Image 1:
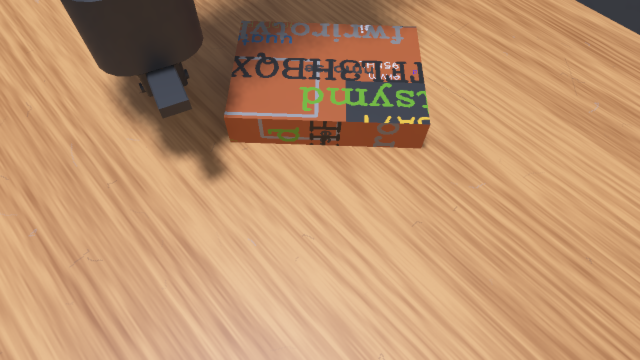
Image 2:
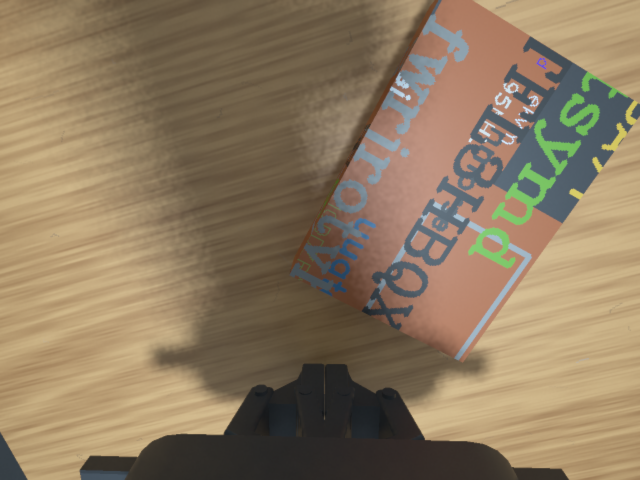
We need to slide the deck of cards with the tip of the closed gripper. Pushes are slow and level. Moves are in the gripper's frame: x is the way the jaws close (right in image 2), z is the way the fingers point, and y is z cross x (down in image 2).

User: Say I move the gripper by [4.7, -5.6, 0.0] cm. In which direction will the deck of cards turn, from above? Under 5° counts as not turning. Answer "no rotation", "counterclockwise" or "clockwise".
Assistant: counterclockwise

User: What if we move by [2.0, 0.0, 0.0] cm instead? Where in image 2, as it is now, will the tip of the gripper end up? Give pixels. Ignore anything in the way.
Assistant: [377, 384]
